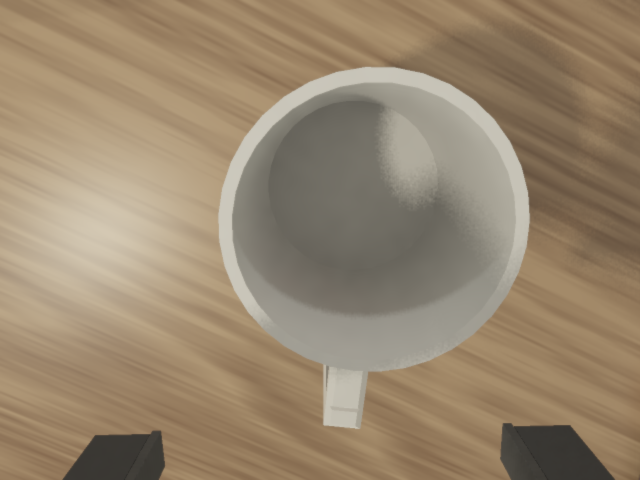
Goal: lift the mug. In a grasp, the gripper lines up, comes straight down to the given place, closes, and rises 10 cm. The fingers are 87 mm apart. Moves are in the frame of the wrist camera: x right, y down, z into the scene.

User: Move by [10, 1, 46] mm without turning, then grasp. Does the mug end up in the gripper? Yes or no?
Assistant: Yes

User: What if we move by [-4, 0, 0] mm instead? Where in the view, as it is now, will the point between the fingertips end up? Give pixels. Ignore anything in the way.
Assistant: [317, 444]

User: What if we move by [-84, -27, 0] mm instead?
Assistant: [4, 341]

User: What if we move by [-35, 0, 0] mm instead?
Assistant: [196, 444]

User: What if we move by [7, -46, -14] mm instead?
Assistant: [362, 268]

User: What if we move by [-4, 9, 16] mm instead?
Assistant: [314, 451]
